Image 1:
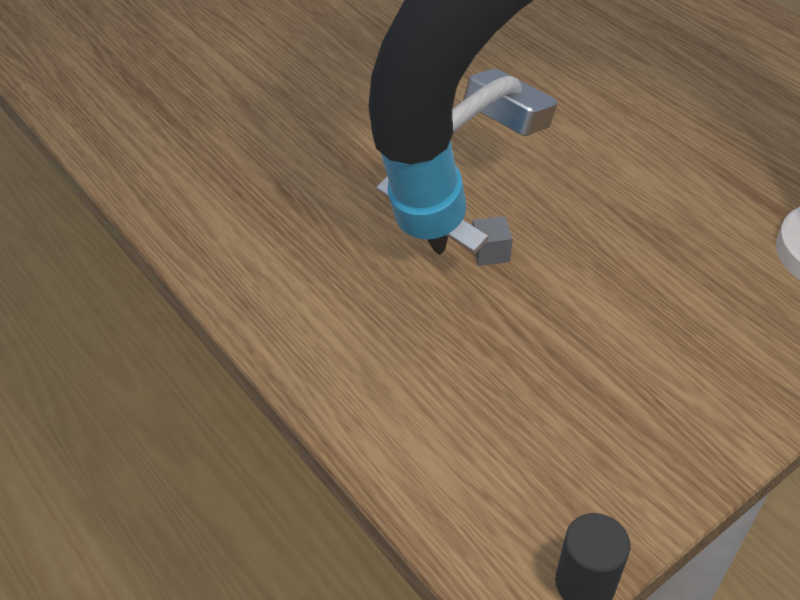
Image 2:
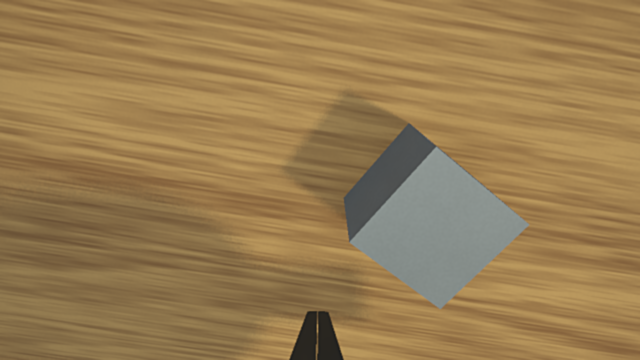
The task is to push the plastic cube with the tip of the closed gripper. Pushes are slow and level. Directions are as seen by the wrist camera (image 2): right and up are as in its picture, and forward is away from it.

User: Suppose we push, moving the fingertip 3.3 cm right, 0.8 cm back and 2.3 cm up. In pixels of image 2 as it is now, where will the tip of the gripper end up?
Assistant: (441, 241)

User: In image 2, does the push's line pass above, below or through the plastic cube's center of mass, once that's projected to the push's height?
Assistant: Below it

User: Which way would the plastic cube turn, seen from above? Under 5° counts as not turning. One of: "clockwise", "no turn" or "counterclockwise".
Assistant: counterclockwise
